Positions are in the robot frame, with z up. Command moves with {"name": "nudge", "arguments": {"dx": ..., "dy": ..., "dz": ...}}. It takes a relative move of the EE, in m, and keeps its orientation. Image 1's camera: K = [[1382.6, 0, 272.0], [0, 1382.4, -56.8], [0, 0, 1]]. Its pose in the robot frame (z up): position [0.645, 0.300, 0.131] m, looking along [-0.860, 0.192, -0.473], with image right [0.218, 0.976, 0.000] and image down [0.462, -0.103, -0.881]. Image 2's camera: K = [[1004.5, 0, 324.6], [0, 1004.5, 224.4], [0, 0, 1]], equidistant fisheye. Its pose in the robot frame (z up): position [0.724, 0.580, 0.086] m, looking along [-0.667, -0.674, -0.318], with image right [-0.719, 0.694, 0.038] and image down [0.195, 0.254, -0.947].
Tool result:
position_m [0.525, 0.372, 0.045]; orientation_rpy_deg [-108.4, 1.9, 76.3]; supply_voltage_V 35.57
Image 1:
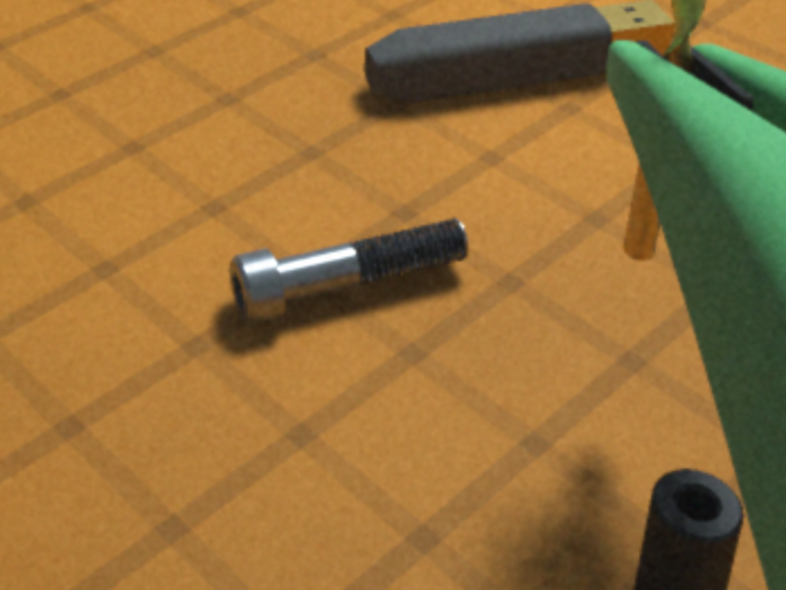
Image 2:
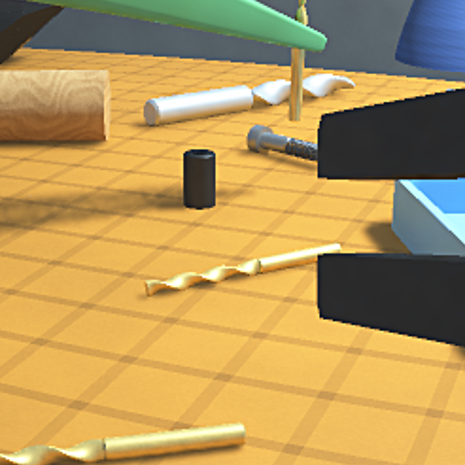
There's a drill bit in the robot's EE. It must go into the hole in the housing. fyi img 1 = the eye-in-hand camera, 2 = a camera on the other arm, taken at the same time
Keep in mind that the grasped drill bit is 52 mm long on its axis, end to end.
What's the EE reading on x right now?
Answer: 0.525 m

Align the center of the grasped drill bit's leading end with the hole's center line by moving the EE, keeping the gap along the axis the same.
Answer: {"name": "nudge", "arguments": {"dx": 0.029, "dy": -0.007, "dz": 0.000}}
